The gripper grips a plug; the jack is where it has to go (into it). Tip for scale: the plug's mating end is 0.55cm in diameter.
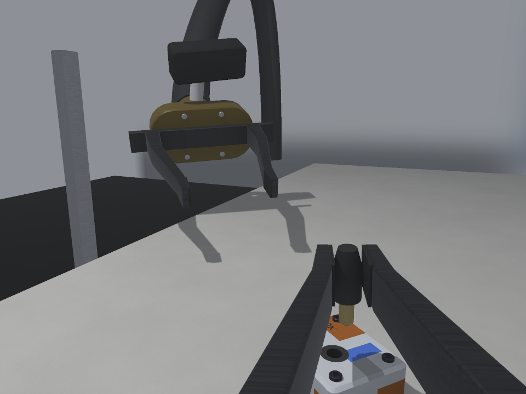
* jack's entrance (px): (334, 353)
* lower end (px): (346, 322)
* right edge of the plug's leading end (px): (351, 322)
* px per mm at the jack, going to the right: 2.6
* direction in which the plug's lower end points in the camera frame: [0.05, 0.94, 0.32]
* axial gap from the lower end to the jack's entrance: 14.5 mm
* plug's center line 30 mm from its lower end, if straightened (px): (350, 247)
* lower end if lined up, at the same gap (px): (335, 319)
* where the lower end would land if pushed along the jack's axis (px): (344, 356)

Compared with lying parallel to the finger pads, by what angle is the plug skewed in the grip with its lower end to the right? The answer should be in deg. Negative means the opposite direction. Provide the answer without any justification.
0

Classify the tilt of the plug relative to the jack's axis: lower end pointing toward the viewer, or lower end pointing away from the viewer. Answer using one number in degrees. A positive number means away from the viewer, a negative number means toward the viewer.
+7

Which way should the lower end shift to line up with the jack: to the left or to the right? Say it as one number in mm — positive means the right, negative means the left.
-3.9

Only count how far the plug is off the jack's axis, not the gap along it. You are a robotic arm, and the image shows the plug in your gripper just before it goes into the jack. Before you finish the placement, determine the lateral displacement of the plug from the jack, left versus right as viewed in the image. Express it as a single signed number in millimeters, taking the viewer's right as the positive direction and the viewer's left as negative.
+3.9 mm
